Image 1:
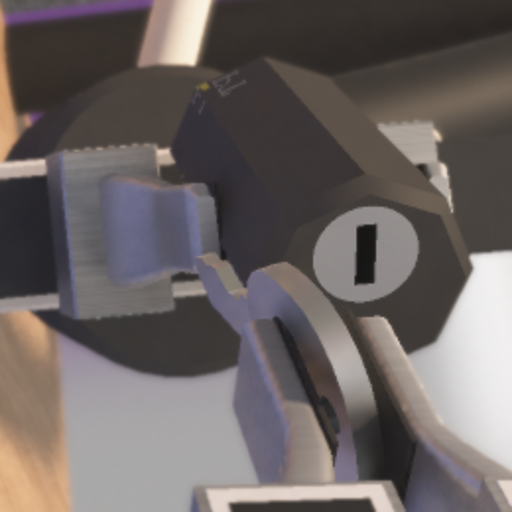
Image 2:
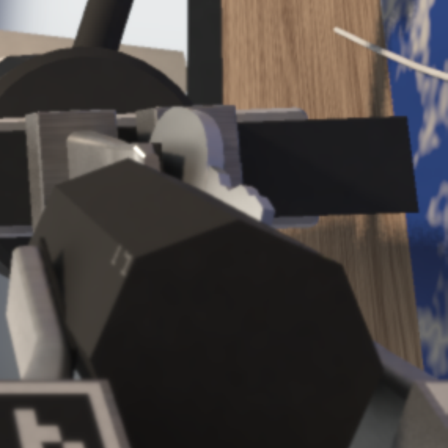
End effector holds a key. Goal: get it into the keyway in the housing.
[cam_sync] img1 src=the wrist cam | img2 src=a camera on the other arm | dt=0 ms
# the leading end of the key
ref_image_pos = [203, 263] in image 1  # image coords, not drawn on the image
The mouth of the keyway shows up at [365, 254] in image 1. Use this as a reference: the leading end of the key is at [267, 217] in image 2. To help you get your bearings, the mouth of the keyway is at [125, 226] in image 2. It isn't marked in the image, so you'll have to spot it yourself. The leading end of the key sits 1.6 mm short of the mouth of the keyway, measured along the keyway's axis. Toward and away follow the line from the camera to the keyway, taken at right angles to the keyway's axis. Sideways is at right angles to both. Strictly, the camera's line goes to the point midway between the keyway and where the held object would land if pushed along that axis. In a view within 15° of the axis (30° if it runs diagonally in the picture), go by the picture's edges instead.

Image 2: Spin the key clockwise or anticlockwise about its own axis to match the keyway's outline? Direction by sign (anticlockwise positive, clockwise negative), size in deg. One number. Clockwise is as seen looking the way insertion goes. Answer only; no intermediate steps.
-10
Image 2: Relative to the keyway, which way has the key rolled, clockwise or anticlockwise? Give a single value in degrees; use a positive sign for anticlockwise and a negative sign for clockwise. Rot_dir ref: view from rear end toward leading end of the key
10
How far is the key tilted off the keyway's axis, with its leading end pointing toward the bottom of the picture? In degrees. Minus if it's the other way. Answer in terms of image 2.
4
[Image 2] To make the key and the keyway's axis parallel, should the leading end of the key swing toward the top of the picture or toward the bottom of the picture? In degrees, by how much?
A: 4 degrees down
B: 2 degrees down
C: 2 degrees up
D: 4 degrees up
D
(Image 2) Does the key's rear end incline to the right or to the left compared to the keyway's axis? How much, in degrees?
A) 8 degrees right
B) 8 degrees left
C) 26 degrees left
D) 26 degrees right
B
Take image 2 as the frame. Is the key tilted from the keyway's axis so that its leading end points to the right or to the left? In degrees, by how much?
Right, 8 degrees
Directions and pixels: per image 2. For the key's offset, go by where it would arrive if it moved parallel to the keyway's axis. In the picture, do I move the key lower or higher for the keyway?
Move it lower in the picture.
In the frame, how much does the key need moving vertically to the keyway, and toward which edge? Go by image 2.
1.3 mm, toward the bottom edge
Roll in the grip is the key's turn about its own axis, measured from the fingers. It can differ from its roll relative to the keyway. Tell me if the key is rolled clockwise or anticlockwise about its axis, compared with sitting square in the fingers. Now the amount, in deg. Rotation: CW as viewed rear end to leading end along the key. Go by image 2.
Anticlockwise, 14 degrees
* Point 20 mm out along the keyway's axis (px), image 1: [428, 335]
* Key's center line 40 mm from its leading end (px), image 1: [356, 424]
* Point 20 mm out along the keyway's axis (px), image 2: [96, 201]
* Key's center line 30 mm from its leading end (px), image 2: [180, 172]
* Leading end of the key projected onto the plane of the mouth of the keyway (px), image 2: [271, 219]
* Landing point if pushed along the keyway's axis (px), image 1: [200, 257]
